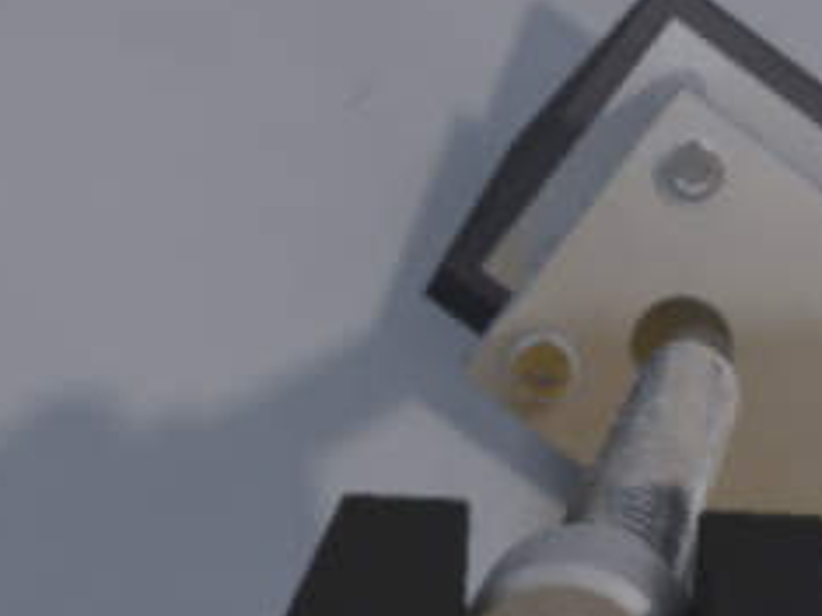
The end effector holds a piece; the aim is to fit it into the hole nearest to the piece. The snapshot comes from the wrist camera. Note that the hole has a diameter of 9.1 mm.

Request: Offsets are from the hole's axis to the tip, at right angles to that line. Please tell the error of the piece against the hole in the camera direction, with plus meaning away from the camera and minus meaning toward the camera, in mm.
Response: -6.5 mm
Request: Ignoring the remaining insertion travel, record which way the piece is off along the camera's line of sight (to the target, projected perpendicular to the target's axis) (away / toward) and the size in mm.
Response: Toward, 6.5 mm
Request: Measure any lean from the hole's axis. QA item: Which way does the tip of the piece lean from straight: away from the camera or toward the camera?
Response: The tip leans 4° away from the camera.
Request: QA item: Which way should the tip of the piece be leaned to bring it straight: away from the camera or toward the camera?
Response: The tip should be leaned 4° toward the camera.
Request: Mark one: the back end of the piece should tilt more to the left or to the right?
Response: right
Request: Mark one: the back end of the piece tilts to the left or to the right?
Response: left
